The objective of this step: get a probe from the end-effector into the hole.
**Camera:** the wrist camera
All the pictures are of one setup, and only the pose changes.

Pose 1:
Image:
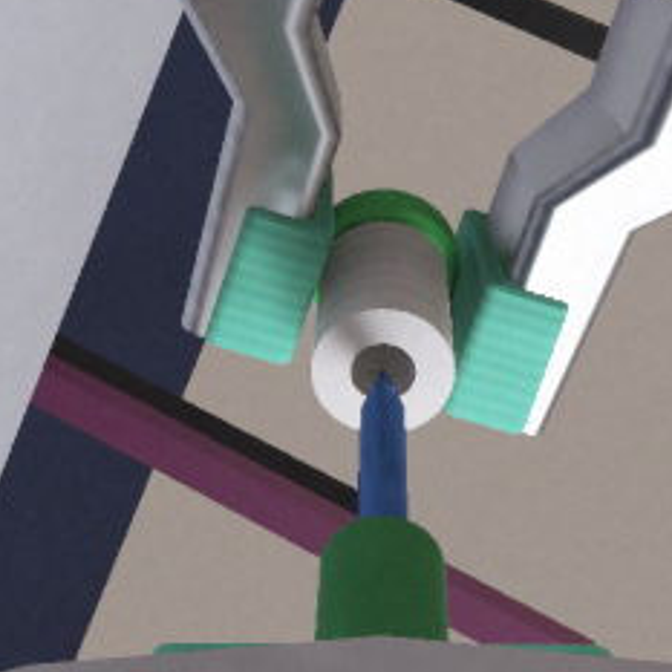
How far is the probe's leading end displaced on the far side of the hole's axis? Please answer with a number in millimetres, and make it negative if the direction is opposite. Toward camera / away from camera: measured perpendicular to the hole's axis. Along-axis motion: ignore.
0

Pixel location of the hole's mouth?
[383, 372]

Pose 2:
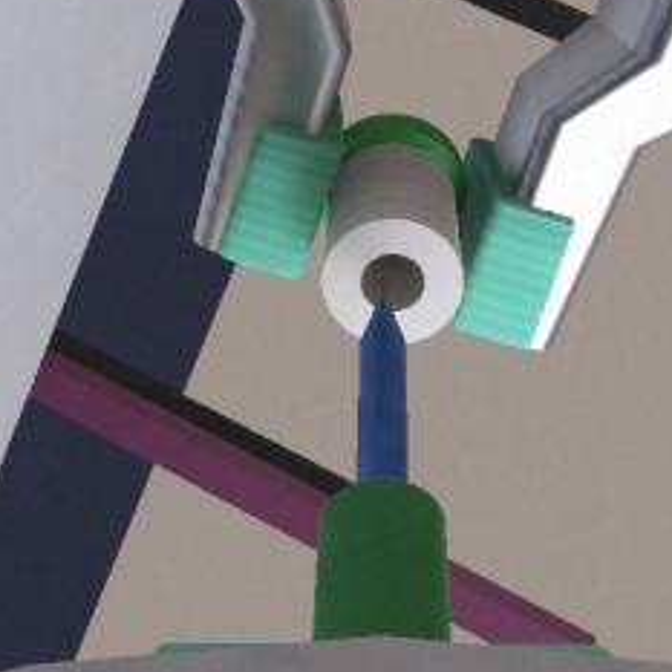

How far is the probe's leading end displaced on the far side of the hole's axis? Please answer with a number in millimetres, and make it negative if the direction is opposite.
-1

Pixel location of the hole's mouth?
[392, 283]

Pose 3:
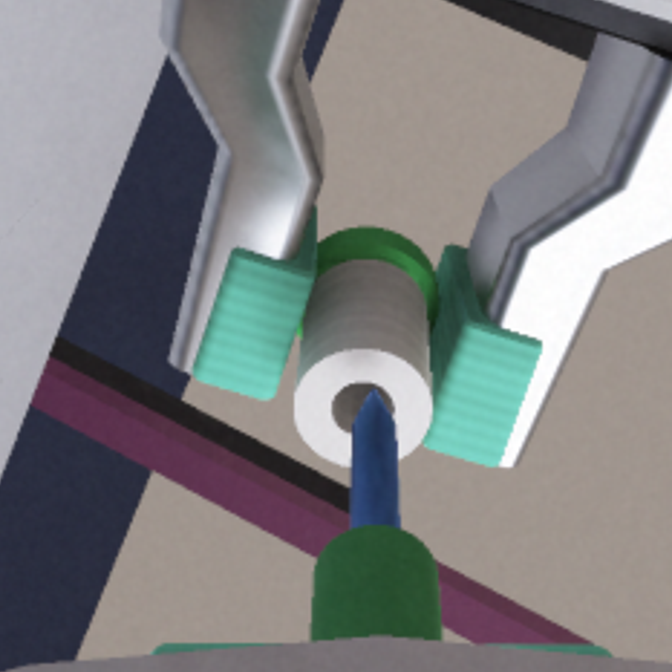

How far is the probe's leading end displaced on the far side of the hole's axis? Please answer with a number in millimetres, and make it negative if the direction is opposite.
-4

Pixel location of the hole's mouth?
[362, 409]

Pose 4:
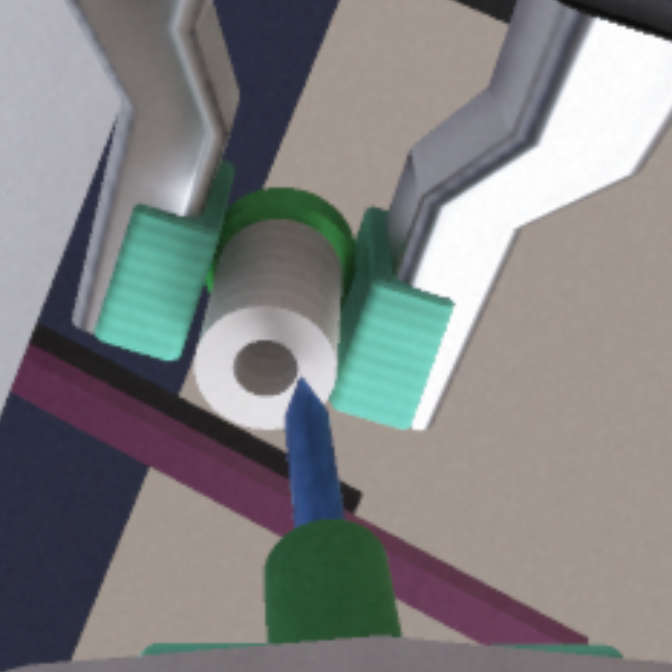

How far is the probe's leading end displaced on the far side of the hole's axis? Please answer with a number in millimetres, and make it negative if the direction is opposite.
-1

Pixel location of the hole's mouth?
[265, 368]

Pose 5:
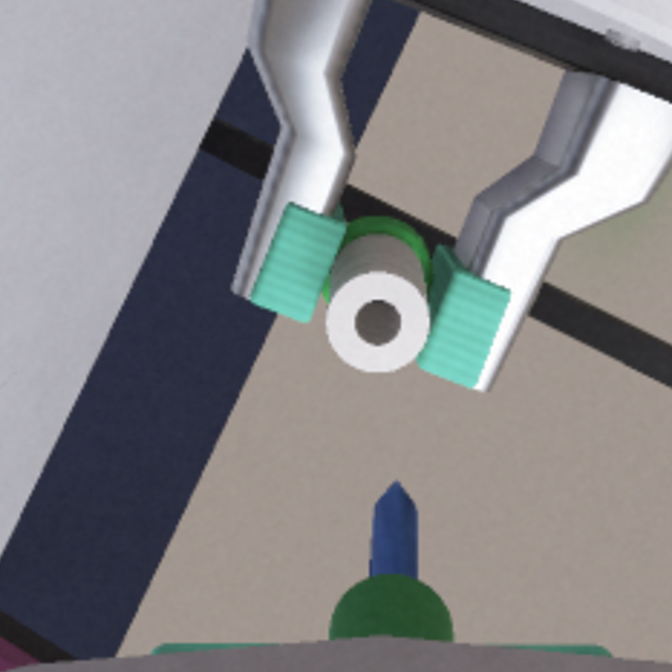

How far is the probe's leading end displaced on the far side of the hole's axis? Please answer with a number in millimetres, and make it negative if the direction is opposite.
-2

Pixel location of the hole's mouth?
[377, 322]

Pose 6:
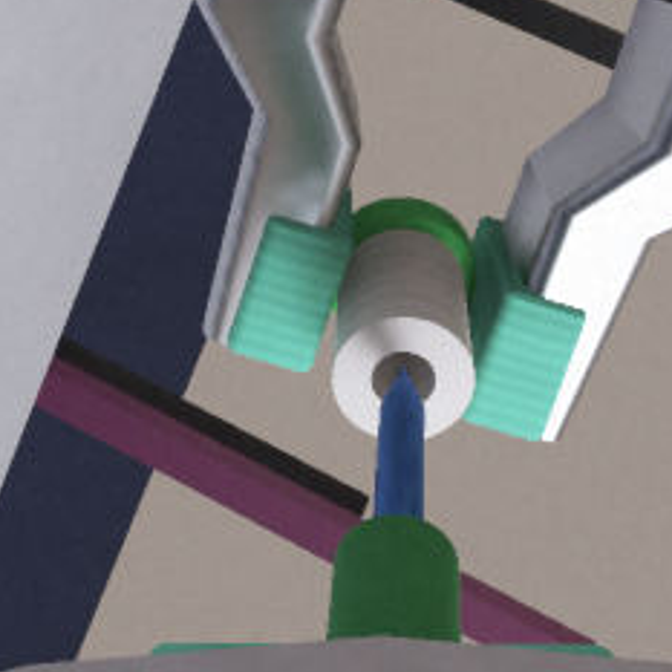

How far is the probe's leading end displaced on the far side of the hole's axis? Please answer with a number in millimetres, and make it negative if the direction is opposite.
-2

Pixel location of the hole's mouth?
[403, 380]
